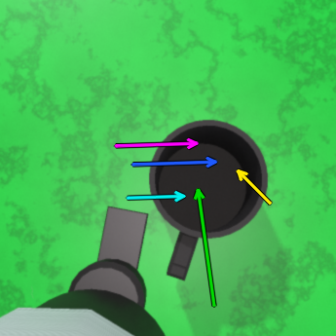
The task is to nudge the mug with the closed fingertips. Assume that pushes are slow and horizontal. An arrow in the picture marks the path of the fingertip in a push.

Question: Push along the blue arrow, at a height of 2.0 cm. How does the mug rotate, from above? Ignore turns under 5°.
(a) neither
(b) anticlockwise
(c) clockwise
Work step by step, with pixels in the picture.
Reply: The push goes from (133, 164) to (215, 161).
In the picture, it goes mostly right.
The center of mass is at (201, 193).
The push's line passes above the center of mass.
Pushing right, above the center of mass, turns it clockwise.
Answer: c
